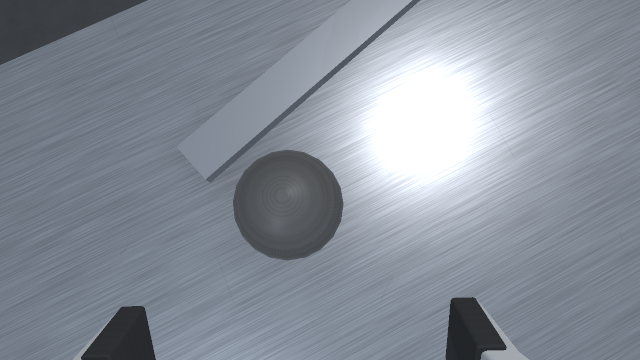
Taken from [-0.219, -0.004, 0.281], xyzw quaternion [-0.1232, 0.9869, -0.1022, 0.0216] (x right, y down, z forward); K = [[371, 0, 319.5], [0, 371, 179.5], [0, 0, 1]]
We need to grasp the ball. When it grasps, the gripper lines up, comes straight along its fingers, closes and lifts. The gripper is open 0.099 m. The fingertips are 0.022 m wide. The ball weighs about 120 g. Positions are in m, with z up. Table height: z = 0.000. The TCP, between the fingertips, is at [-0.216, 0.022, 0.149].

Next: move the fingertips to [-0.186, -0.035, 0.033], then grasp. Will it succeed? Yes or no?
Yes

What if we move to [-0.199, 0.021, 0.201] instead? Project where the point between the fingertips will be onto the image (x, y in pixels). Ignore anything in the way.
[197, 354]

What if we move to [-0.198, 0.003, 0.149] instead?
[263, 262]

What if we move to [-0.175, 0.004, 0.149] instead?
[200, 248]

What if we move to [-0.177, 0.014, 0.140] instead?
[204, 276]
